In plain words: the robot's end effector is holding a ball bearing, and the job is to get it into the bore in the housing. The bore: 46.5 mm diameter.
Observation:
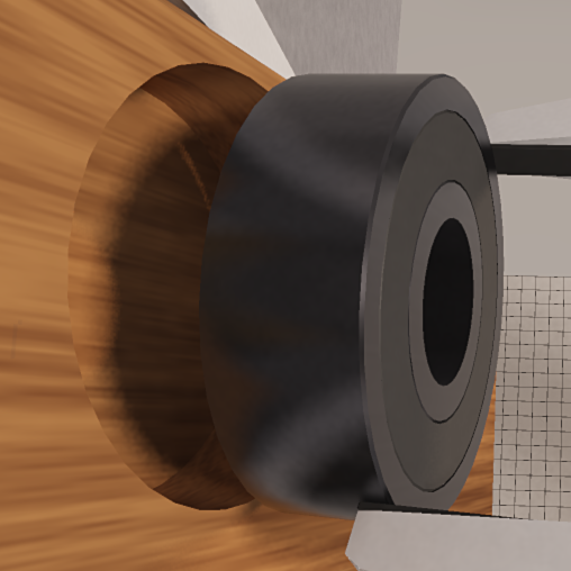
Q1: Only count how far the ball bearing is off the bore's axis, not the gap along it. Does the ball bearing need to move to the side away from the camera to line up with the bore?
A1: No

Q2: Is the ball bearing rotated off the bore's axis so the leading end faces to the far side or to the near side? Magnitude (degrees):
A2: Near side, 4°

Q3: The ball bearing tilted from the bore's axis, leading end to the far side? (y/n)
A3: No

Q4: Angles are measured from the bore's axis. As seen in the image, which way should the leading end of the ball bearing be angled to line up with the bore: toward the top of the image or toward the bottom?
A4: bottom

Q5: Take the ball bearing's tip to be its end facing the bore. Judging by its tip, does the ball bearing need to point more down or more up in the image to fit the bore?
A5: down

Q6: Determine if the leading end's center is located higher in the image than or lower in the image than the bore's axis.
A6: Lower
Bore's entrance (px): (238, 287)
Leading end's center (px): (321, 295)
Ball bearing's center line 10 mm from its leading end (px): (409, 299)
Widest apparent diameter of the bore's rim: 447 px
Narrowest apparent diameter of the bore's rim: 275 px
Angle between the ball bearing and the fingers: 0°
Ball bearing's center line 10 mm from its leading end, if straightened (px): (407, 293)
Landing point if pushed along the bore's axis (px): (256, 296)
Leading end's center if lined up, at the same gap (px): (305, 286)
